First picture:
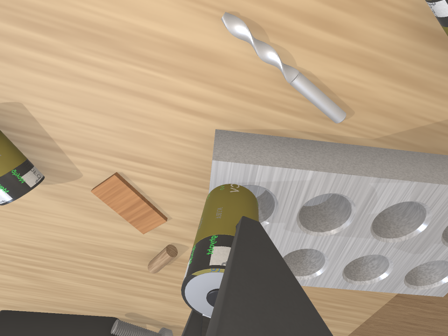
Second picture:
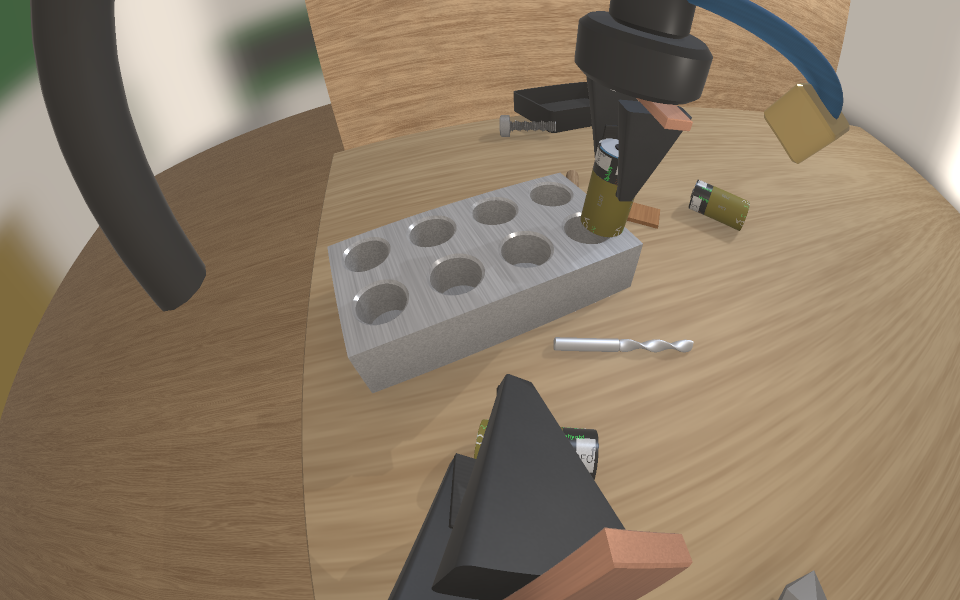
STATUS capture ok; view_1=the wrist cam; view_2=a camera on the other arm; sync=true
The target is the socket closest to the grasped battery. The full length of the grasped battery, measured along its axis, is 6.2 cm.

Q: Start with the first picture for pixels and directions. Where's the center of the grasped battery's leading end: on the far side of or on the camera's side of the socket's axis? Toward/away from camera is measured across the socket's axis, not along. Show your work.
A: The first picture: leading end at [231, 205], socket at [248, 208]
The second picture: leading end at [602, 223], socket at [587, 227]
Let g be the gap along the axis, d the offset away from the first picture's camera, and s the offset to the right in the first picture
s ≈ -10.7 mm
In the first picture it looks -2.8 mm out along the axis: 0.67 g + 0.74 d + 0.04 s = -2.8
In the second picture it looks 10.4 mm across the axis (right is positive): -0.8 d - 0.61 s = 10.4
Solving: g = 1.8 mm, d = -4.8 mm
=> camera's side

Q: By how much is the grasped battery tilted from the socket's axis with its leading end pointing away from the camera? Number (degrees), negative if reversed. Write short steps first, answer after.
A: Leading end at [231, 205]
30 mm back along its center line: [227, 241]
If it were straight, that would be at [232, 244]
The difference has a component of 3.0 px towards the camera
At about 1.32 px/mm, that's 3.0 / 1.32 = 2.3 mm
Its rear end leans asin(2.3 / 30) = 4° that way, so its leading end points away from the camera
=> 4
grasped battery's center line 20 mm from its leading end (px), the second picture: [608, 200]
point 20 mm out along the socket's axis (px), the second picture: [590, 204]
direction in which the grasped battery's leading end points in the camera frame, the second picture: [-0.03, 0.65, 0.76]
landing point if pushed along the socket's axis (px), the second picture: [601, 225]
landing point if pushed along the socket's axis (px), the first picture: [231, 204]
